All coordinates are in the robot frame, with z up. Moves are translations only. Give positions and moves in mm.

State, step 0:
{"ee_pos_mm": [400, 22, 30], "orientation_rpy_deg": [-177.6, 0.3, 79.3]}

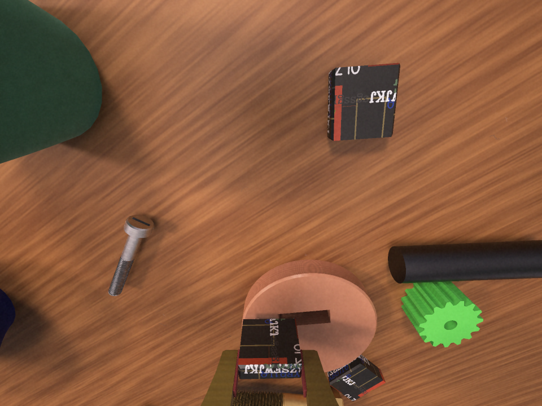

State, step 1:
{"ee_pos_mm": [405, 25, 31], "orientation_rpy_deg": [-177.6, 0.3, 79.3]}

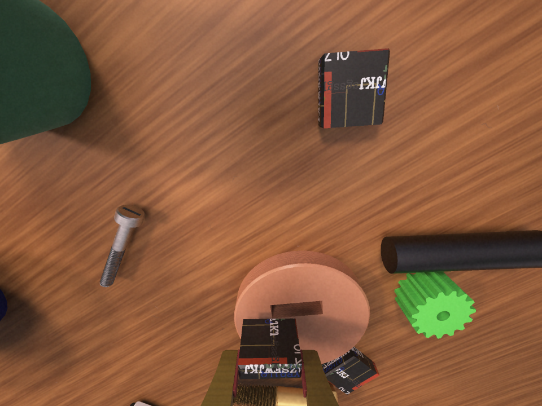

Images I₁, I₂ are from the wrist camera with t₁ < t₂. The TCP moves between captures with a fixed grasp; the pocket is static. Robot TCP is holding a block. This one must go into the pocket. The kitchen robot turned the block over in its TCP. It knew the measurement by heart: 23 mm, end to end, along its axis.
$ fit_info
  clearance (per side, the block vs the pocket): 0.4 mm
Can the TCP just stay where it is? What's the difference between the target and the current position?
[0, 0, 0]
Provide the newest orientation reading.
[-177.6, 0.3, 79.3]
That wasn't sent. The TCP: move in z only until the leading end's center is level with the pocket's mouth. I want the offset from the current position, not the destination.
[0, 0, -5]
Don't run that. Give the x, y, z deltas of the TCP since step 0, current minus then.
[5, 3, 1]
